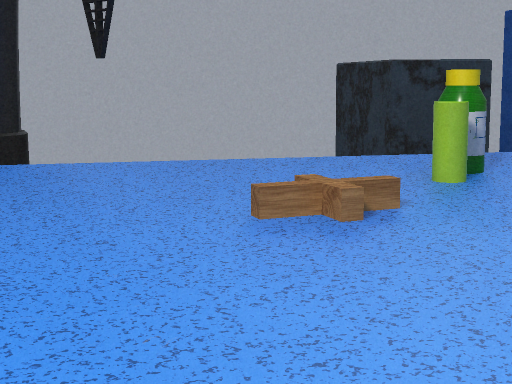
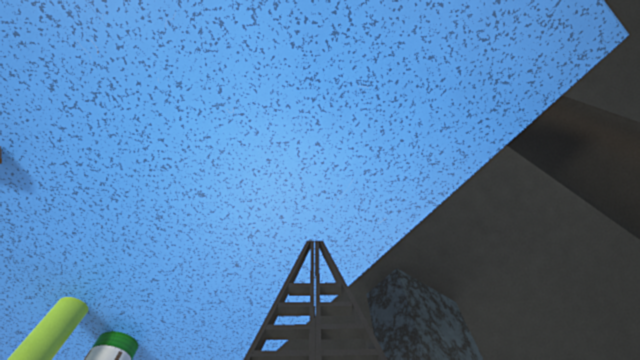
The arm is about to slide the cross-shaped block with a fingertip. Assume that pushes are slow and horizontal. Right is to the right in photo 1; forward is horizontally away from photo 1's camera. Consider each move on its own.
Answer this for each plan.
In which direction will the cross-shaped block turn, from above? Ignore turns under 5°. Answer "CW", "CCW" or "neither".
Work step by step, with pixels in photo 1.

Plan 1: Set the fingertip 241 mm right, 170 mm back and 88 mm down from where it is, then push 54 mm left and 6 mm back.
Center of mass: [327, 196]
Path: [440, 193] to [354, 195]
Looking along the push, its line passes 1 mm left of the center of mass.
The fingertip meets that side 75° from head-on, so it slides along it, and the force ends up right of the center of mass.
That turns it counterclockwise.
Answer: CCW

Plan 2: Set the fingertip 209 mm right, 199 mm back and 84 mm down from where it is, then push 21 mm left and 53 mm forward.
Center of mass: [327, 196]
Path: [398, 195] to [351, 183]
Looking along the push, its line passes 28 mm right of the center of mass.
Pushing on the right turns it counterclockwise.
Answer: CCW
